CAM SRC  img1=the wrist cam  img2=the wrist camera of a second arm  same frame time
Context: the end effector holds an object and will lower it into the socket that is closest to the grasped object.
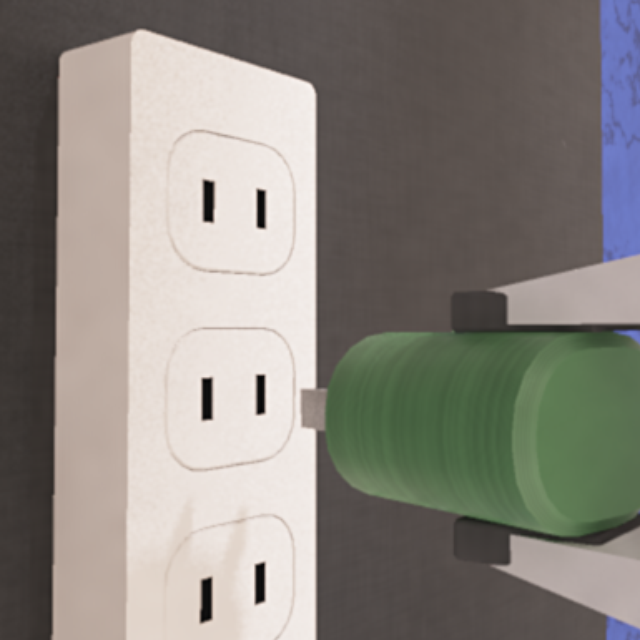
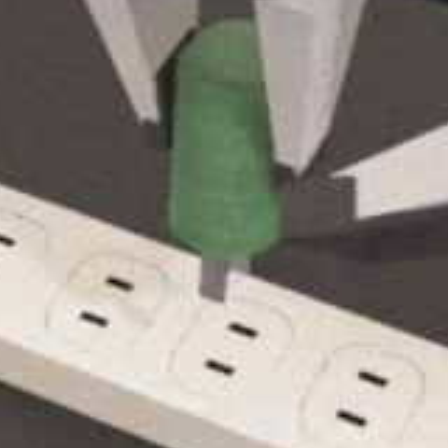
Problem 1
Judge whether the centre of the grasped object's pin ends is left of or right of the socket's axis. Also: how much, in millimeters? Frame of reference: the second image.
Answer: 1 mm left
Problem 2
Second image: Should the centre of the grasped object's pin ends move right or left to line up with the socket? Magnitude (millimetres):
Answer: 1 mm right
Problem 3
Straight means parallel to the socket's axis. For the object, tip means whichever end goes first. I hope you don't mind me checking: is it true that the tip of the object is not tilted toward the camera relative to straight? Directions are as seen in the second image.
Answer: No
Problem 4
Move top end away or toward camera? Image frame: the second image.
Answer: toward
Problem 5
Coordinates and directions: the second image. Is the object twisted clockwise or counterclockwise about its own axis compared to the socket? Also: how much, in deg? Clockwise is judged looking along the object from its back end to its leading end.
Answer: 1 deg counterclockwise
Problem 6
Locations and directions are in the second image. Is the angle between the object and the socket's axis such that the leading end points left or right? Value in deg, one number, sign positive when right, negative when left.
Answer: -7
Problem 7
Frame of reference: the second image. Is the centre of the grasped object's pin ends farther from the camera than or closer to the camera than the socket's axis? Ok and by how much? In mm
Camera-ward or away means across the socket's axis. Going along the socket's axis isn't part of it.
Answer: 0 mm
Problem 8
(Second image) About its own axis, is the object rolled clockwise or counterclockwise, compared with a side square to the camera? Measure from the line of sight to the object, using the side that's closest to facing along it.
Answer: Clockwise
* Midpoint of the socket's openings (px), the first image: [234, 396]
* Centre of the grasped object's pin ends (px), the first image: [335, 405]
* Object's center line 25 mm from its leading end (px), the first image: [432, 414]
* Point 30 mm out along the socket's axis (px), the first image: [363, 403]
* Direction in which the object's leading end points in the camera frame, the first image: [-0.66, 0.03, 0.75]
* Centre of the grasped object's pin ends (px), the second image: [224, 285]
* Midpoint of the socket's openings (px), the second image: [231, 348]
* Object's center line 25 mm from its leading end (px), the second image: [233, 192]
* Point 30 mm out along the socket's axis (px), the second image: [226, 266]
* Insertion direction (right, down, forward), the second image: [0.00, 0.54, 0.84]
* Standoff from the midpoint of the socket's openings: 24 mm
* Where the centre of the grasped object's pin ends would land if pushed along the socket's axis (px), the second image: [228, 349]
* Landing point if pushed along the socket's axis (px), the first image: [236, 399]
